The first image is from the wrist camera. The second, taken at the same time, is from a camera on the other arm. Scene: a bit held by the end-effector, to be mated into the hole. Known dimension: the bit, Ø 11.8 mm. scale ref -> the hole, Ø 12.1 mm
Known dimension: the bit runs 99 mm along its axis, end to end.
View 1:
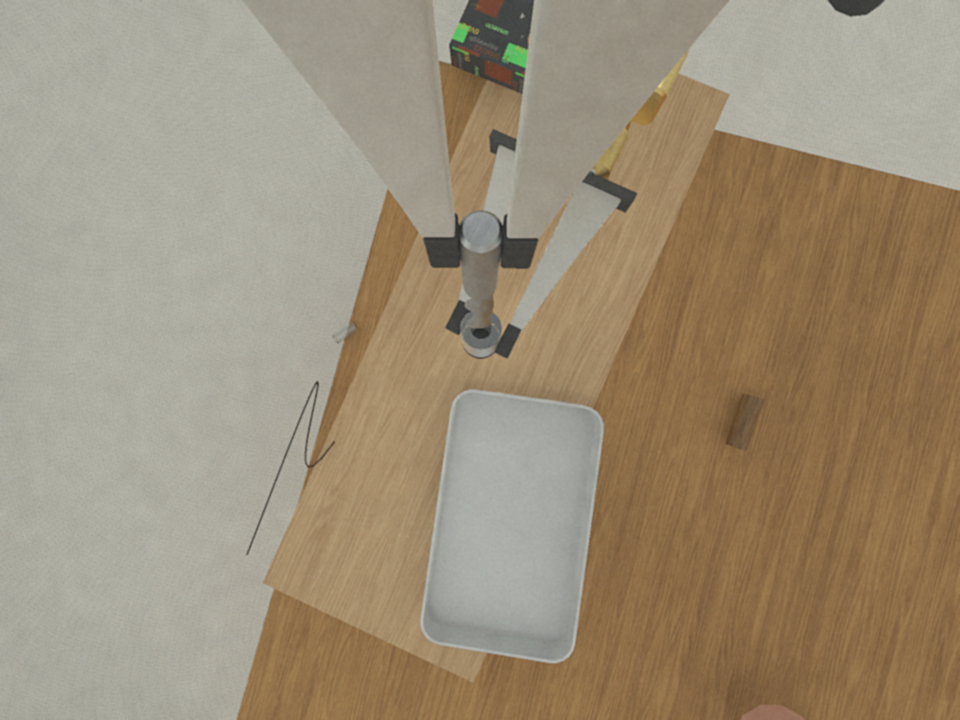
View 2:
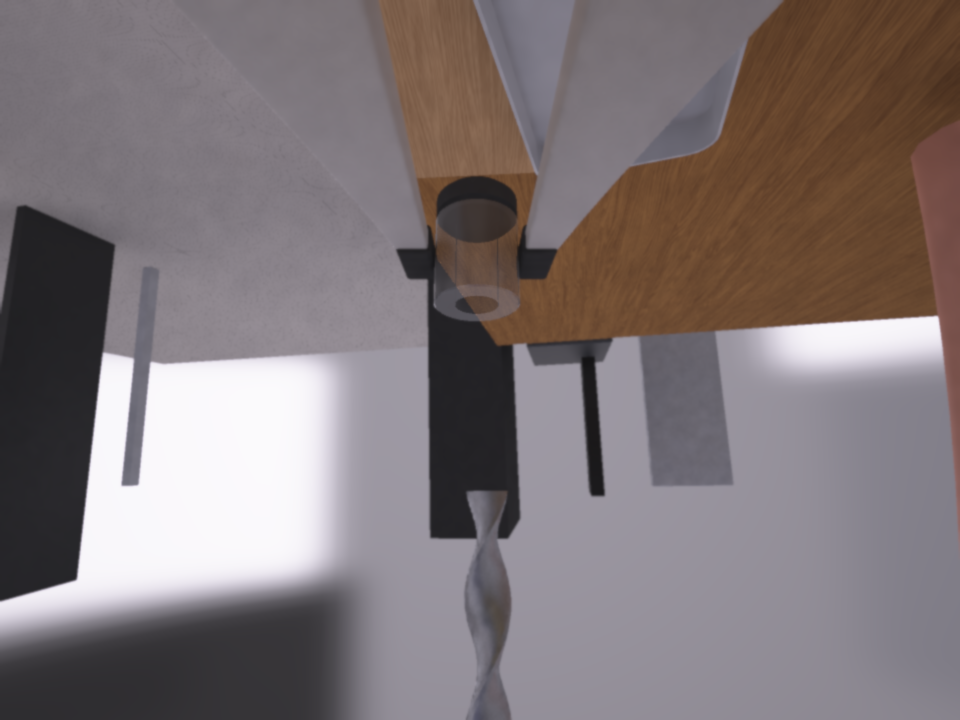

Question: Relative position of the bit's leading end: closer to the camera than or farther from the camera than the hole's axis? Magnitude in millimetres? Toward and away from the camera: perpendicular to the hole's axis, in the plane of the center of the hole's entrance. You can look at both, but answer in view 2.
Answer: 8 mm farther
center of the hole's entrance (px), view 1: (481, 328)
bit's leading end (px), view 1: (478, 322)
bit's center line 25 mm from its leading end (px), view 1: (479, 307)
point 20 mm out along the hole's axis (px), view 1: (481, 320)
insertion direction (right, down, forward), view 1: [0.00, 0.16, 0.99]
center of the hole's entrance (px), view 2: (476, 305)
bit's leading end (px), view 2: (486, 491)
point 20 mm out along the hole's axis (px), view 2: (476, 374)
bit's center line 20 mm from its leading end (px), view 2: (487, 574)
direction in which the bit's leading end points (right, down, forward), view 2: [0.00, -0.95, 0.30]
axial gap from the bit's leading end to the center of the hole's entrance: 49 mm
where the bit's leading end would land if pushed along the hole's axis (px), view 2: (485, 316)
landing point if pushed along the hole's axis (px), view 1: (478, 343)
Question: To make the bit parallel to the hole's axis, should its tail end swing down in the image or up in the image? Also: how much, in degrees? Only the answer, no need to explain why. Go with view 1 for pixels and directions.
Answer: 0.1° up
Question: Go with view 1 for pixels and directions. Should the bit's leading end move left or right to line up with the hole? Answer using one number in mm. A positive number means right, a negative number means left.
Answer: 1
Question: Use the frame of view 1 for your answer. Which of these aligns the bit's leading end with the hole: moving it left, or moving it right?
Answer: right
